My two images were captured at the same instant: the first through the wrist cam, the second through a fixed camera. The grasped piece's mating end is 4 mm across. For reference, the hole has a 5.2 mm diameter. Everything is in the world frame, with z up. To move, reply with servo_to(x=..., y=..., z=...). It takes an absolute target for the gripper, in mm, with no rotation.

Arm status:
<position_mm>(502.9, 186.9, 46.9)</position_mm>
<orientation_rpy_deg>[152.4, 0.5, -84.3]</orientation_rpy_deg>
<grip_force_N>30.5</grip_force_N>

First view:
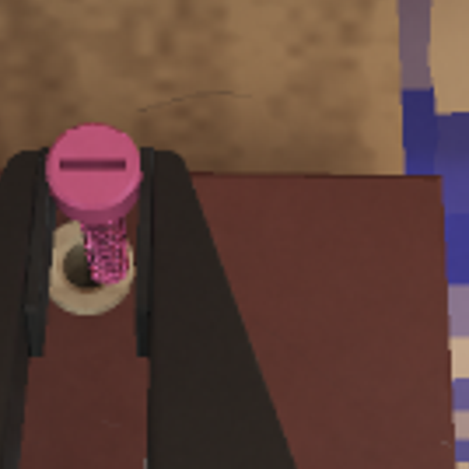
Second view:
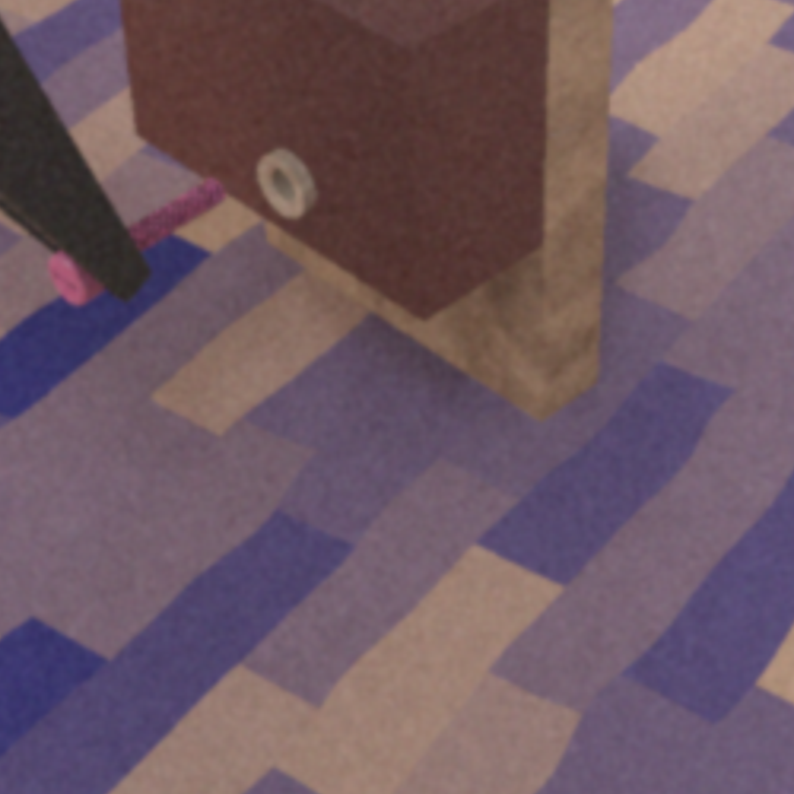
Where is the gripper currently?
(502.9, 186.9, 46.9)

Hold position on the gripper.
servo_to(x=502.9, y=186.9, z=46.9)
